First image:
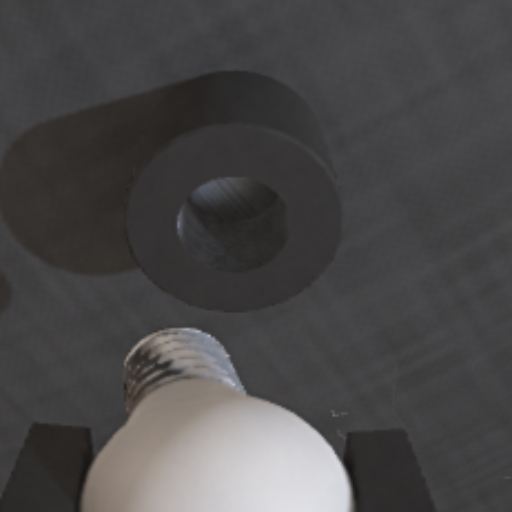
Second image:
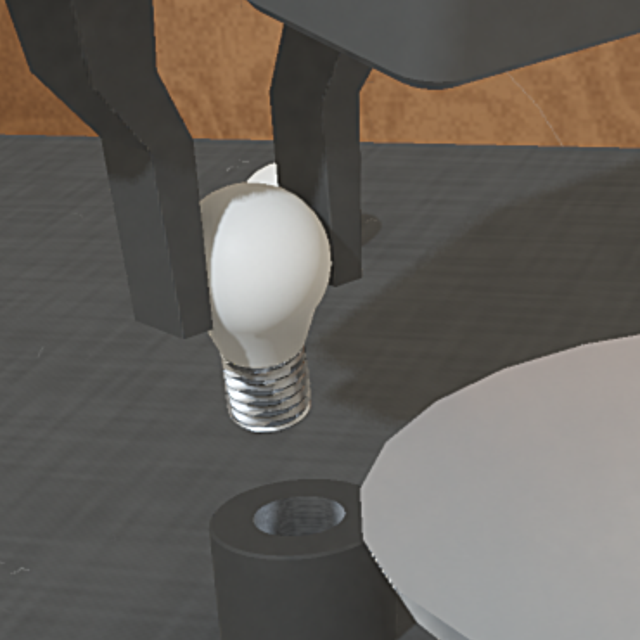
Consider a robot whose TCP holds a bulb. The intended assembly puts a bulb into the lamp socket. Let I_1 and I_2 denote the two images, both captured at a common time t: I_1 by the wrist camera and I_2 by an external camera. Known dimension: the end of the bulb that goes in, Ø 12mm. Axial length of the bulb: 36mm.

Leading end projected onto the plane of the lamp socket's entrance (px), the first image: (181, 314)
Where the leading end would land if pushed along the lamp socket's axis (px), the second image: (276, 476)
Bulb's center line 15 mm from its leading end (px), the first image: (197, 449)
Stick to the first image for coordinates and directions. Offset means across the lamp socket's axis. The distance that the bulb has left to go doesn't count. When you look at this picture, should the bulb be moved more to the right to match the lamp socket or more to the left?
right
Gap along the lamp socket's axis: 10.5 mm
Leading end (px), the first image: (176, 371)
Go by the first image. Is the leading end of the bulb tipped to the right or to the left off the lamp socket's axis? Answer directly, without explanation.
Left
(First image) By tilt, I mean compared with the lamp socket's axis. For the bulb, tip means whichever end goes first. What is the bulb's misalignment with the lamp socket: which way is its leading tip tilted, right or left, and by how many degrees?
Left, 10 degrees
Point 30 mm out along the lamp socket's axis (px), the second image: (280, 309)
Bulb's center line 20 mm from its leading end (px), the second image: (255, 293)
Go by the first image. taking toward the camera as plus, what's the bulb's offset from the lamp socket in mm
-12.8 mm
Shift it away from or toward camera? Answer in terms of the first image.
Toward
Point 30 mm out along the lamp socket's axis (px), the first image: (236, 417)
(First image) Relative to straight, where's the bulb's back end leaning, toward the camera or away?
It's leaning toward the camera.
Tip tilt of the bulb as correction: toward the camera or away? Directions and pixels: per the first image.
As correction, the tip should be tilted 13° toward the camera.
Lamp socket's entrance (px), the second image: (299, 515)
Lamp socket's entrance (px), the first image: (234, 226)
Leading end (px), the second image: (270, 408)
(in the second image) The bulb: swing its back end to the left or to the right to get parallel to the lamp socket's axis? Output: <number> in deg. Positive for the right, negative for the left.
1
